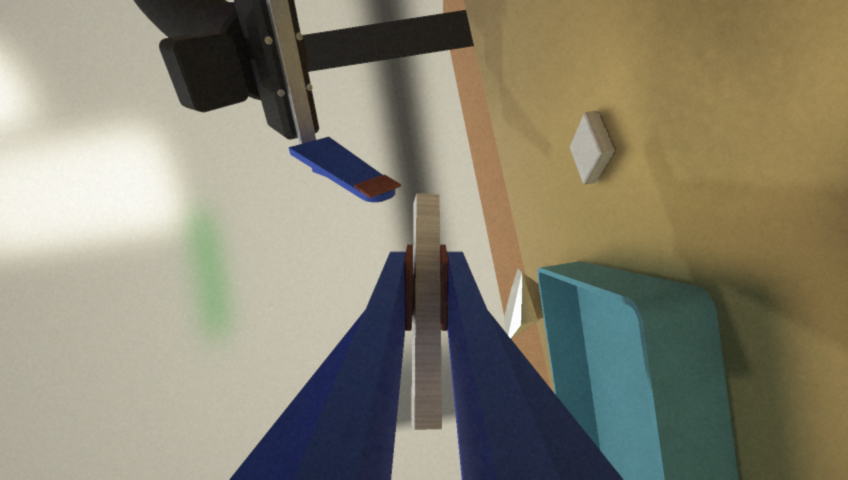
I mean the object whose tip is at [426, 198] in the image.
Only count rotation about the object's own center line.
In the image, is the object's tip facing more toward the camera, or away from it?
away
